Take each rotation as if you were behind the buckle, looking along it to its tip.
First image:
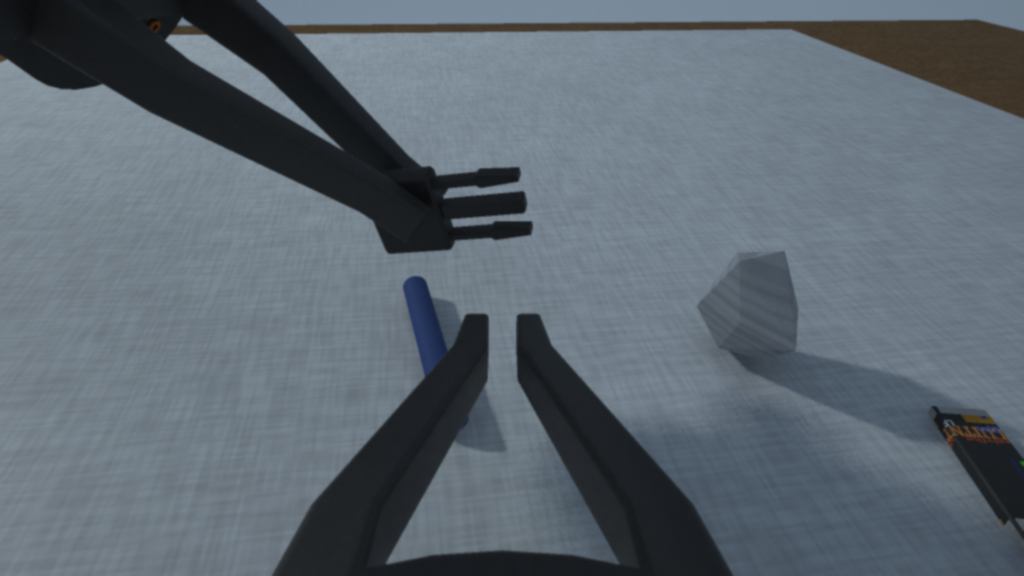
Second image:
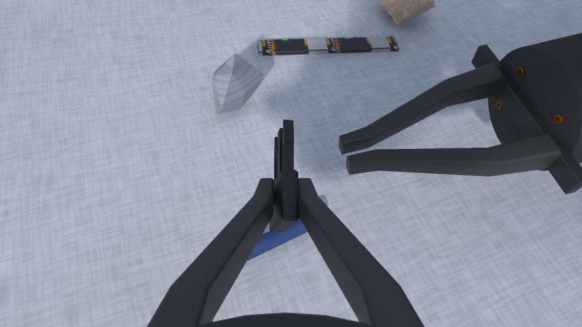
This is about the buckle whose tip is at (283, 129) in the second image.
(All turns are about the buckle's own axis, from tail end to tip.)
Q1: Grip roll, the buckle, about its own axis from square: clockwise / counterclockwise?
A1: Clockwise
